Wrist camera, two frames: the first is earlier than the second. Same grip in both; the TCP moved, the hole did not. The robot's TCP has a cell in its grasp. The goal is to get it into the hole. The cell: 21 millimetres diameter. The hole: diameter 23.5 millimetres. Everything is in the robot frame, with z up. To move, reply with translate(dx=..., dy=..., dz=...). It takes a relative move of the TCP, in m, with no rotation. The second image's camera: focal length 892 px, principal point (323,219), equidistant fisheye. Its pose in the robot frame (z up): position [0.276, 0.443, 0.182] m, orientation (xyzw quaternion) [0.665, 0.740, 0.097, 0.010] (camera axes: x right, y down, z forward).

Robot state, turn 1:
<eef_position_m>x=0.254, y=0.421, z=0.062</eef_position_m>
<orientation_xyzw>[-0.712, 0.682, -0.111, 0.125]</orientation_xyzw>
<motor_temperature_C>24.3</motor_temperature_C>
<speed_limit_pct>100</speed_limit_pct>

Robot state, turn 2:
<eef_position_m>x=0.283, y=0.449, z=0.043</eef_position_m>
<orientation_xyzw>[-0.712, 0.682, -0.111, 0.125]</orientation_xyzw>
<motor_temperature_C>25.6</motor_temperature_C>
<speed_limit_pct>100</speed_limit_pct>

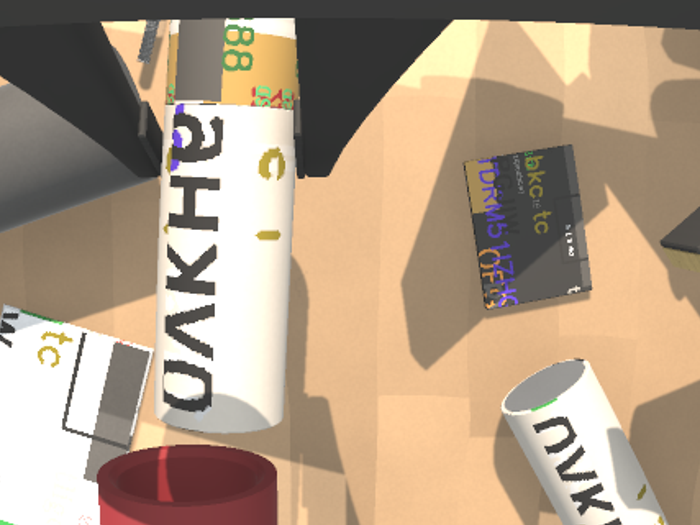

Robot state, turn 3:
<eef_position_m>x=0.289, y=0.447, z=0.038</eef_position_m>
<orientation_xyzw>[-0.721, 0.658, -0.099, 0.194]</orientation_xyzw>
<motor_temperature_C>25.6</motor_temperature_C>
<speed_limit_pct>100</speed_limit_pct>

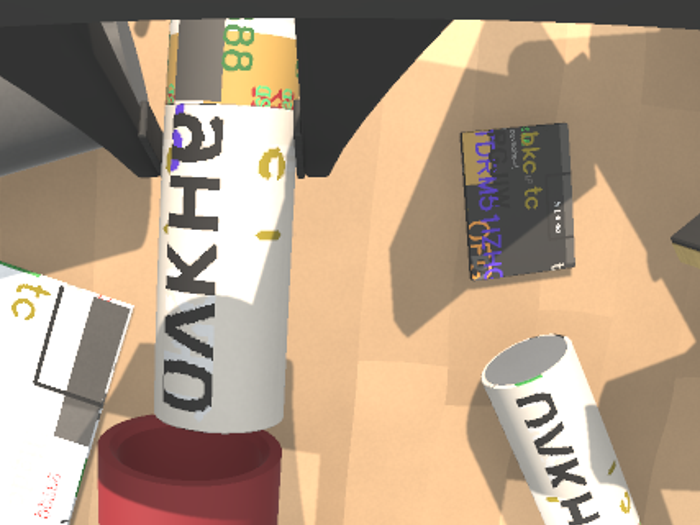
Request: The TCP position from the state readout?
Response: x=0.289, y=0.447, z=0.038
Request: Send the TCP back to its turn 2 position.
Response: translate(dx=-0.006, dy=0.002, dz=0.005)
